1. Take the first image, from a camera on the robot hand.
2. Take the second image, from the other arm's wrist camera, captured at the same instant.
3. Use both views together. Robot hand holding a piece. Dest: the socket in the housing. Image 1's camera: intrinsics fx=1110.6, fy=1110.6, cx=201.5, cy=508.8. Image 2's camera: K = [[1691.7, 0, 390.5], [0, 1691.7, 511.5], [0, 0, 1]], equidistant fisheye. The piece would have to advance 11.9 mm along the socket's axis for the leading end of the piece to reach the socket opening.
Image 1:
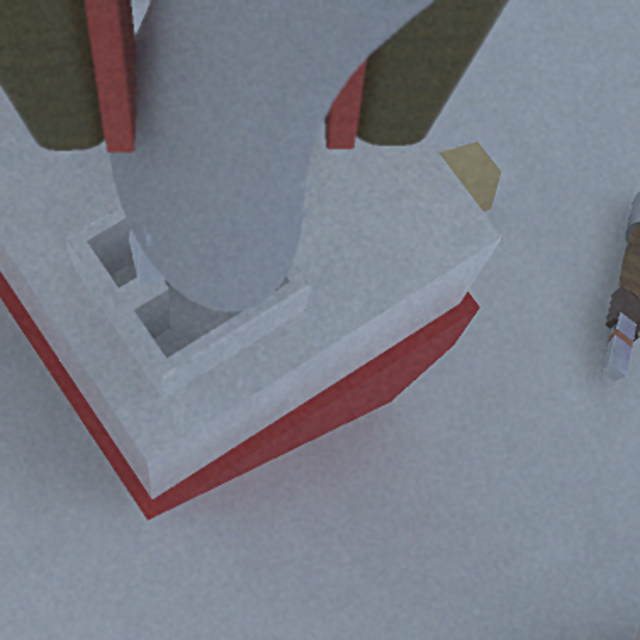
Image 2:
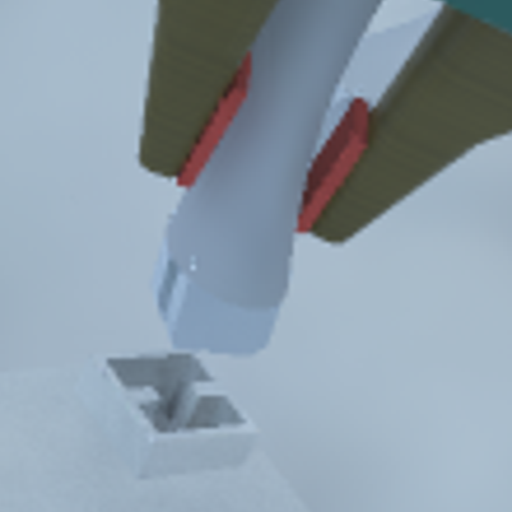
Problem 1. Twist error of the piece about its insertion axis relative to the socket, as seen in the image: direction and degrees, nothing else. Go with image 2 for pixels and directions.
clockwise 20.2°
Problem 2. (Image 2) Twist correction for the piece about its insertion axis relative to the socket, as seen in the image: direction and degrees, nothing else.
counterclockwise 20.2°
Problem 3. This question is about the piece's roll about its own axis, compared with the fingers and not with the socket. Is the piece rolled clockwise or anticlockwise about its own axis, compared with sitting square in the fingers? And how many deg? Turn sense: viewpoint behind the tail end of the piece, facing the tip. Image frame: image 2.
12.7° anticlockwise
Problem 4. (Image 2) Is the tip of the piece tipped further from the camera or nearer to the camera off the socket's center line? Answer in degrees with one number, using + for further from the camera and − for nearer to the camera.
-3.6
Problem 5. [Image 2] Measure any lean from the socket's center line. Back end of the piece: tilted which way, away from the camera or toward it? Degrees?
Away from the camera, 3.6°
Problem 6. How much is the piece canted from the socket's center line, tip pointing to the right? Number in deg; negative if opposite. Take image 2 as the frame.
+6.8
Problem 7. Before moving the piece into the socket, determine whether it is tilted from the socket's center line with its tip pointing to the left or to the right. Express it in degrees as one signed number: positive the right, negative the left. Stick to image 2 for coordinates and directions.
+6.8
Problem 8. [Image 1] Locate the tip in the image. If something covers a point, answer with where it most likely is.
[191, 213]
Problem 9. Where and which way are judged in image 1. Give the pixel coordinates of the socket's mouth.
[188, 261]
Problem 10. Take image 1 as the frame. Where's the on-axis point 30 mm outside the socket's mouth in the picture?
[190, 120]
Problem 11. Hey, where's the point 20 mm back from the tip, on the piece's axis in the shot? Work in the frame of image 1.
[216, 127]
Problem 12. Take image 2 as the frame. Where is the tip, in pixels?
[202, 331]
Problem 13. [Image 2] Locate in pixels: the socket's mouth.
[175, 391]
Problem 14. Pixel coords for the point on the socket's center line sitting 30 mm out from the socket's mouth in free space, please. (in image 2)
[250, 235]
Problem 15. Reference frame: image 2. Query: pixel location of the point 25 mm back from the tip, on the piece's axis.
[249, 184]
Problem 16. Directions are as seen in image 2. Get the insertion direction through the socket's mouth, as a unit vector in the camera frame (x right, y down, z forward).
[-0.42, 0.71, 0.56]
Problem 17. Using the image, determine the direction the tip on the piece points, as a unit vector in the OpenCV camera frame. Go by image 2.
[-0.32, 0.79, 0.52]
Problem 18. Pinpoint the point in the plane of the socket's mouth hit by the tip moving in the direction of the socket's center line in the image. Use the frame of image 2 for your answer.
[174, 391]
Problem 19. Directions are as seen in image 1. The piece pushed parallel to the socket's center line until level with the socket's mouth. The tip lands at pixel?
[190, 261]
